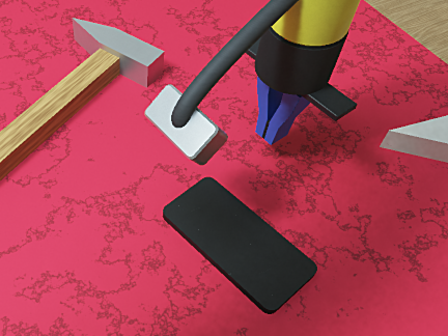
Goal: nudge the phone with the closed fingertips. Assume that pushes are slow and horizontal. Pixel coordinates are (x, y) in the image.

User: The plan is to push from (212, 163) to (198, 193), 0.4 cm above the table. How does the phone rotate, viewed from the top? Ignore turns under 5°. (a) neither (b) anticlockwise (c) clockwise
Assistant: b
